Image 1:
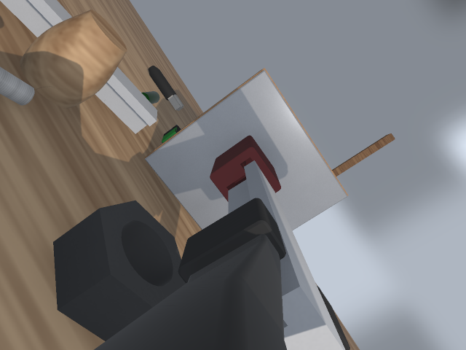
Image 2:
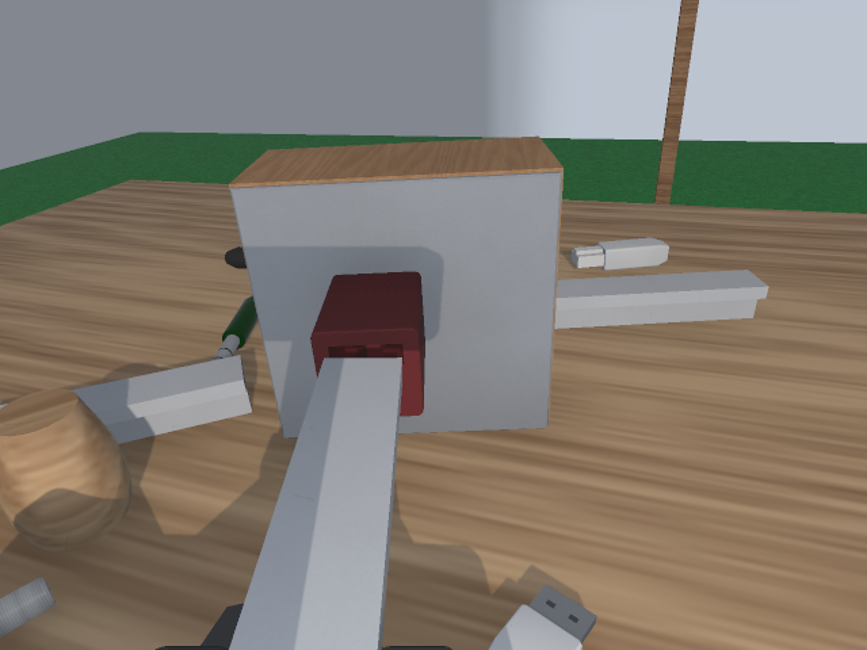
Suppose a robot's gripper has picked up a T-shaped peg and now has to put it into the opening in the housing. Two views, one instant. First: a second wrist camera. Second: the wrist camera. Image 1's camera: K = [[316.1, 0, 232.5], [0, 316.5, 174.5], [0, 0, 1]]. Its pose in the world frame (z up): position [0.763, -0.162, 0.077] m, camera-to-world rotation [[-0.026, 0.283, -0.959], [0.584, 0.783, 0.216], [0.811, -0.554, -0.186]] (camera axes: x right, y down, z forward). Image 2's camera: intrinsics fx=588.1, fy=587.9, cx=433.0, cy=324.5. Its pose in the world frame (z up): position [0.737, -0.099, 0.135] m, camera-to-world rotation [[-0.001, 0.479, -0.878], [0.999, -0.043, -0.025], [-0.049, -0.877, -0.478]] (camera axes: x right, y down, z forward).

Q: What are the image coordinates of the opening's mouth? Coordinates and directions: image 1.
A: [245, 182]
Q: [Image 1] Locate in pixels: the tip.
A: [248, 186]
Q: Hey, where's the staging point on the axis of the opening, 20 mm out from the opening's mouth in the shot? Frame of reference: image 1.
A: [246, 195]
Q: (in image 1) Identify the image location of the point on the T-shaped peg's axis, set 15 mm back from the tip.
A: [250, 196]
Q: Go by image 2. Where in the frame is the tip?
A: [365, 390]
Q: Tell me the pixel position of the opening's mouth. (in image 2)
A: [368, 376]
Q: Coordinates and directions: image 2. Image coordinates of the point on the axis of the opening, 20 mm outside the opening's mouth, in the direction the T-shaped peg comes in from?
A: [360, 424]
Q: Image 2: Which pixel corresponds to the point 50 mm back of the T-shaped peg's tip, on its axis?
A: [336, 547]
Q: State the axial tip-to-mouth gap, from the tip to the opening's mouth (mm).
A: 8.7 mm
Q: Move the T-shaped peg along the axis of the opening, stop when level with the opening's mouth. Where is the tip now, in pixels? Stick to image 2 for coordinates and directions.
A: [368, 371]
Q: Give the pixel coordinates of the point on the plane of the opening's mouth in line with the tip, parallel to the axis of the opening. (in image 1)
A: [247, 181]
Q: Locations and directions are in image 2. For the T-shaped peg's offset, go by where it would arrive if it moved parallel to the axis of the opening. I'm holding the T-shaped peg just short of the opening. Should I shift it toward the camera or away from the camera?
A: I should shift it away from the camera.
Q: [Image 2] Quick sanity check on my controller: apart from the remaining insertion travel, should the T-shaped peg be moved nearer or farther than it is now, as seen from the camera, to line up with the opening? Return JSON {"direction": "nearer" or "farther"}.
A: {"direction": "farther"}
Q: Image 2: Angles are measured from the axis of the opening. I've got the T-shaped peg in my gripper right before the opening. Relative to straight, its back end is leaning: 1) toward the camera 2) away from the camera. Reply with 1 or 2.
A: 1
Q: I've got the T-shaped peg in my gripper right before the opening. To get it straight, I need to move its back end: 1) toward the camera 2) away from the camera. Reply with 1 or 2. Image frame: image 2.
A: 2
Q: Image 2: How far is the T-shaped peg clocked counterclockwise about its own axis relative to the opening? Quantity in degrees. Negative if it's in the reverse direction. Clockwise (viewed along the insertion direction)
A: -3
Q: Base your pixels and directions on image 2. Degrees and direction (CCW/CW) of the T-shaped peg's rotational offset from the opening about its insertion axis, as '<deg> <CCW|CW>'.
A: 3 CW
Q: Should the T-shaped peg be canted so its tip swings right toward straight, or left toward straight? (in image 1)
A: Right
